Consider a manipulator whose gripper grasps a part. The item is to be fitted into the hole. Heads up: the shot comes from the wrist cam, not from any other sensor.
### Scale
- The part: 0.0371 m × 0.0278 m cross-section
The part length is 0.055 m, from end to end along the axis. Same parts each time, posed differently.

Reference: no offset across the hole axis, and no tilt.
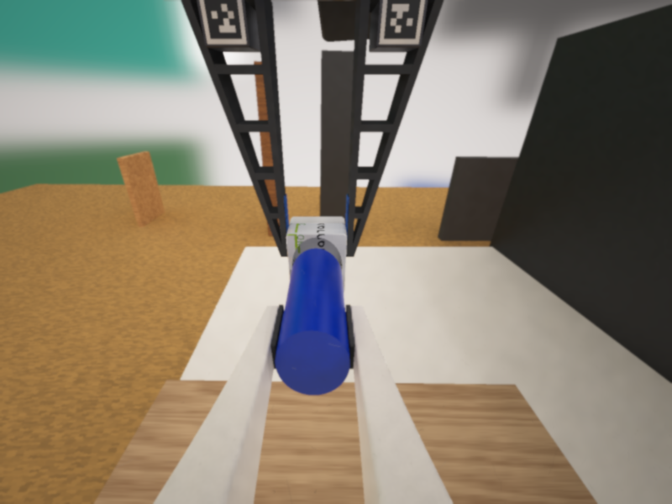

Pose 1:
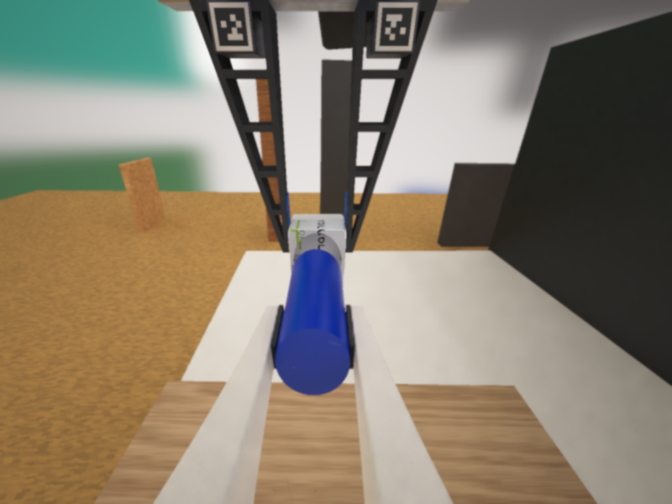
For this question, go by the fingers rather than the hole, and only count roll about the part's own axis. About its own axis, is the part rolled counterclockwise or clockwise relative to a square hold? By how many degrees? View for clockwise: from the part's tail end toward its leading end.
0°

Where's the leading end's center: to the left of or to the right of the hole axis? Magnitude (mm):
0.0 mm

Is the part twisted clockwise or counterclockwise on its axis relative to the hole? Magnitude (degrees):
0°

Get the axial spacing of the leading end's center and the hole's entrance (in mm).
17.8 mm

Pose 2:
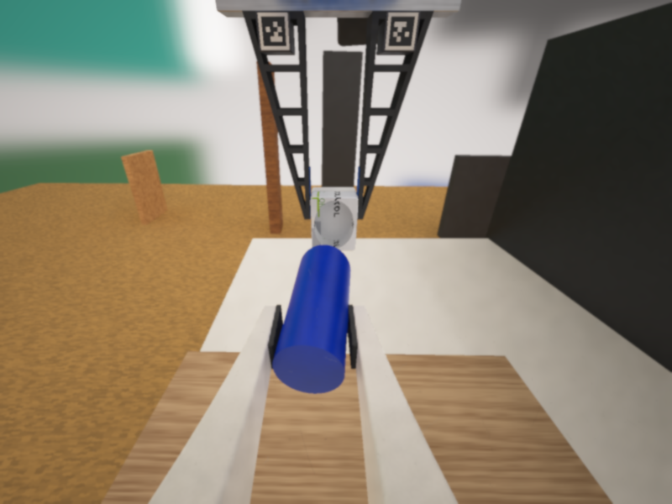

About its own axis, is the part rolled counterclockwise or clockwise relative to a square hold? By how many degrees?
clockwise, 3°

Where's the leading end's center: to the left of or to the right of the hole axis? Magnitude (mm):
left, 6.6 mm

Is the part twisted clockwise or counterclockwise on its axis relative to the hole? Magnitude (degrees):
clockwise, 3°

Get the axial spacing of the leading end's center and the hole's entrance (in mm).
60.0 mm

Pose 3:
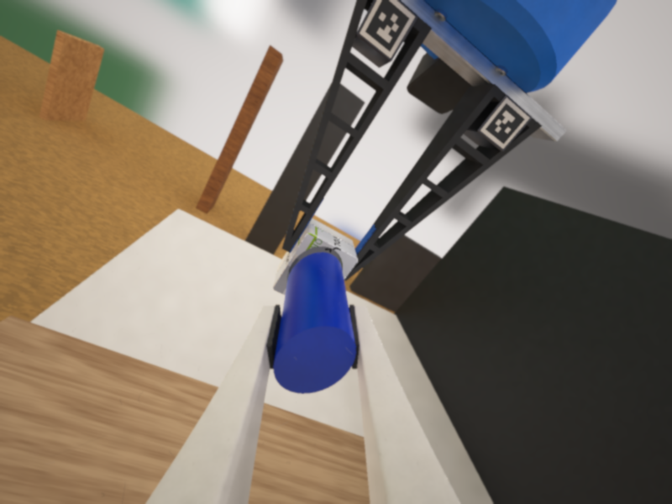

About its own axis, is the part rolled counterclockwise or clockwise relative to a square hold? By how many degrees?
clockwise, 31°

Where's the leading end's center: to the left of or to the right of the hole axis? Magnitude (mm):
left, 0.1 mm

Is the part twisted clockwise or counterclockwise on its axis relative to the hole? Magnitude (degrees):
0°

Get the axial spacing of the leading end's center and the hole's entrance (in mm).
5.7 mm

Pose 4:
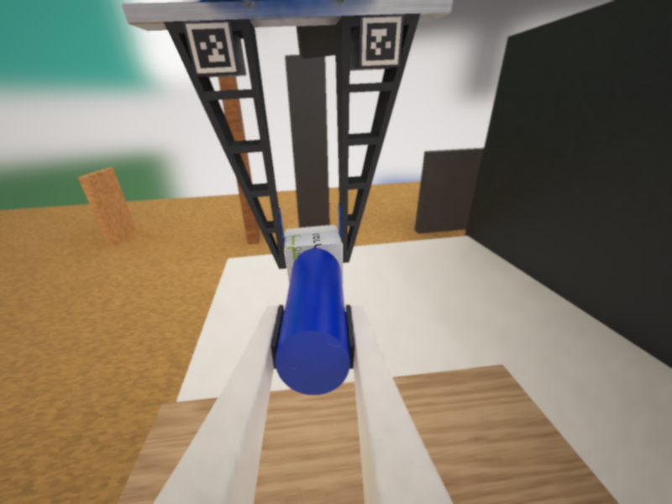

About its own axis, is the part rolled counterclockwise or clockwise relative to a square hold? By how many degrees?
0°

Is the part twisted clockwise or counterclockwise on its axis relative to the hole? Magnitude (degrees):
clockwise, 3°

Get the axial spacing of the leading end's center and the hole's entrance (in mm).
12.5 mm

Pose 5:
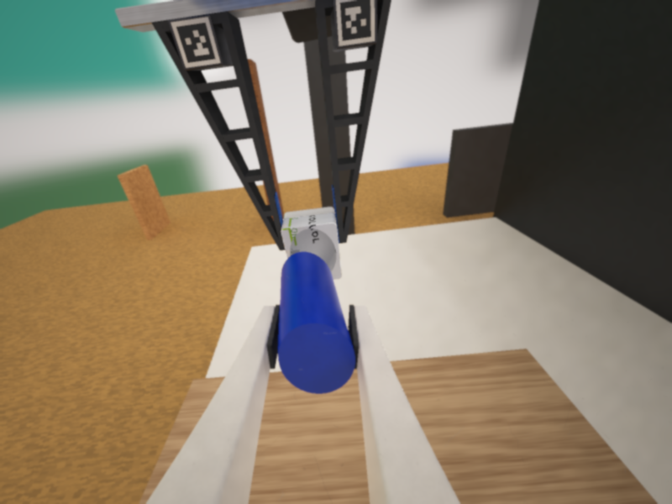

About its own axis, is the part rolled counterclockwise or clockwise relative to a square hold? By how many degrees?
counterclockwise, 16°

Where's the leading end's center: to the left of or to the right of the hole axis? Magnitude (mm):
left, 3.2 mm

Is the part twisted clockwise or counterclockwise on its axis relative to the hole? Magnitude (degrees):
counterclockwise, 9°

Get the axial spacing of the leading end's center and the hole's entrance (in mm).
25.4 mm

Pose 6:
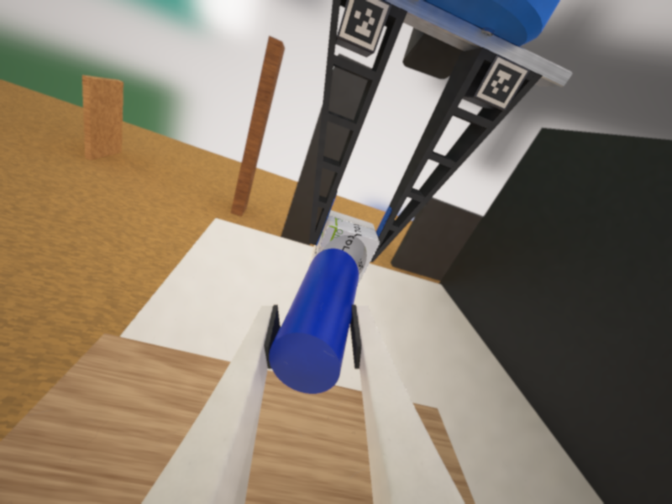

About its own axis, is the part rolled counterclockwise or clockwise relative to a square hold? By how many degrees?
clockwise, 9°

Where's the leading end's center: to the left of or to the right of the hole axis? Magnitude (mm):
left, 5.8 mm

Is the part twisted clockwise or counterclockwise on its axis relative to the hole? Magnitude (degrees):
counterclockwise, 10°

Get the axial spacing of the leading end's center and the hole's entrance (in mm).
22.0 mm

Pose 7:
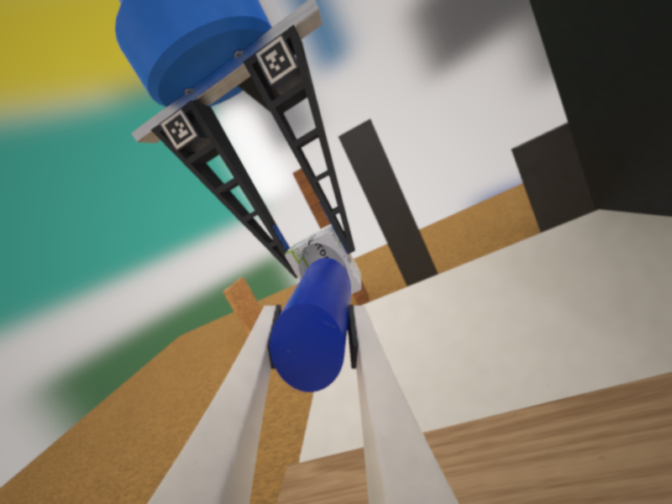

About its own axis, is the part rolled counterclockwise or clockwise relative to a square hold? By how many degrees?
clockwise, 2°

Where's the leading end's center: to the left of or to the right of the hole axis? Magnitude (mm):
right, 4.8 mm

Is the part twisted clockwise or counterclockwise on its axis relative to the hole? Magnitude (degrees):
clockwise, 30°

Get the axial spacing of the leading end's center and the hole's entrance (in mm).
19.2 mm
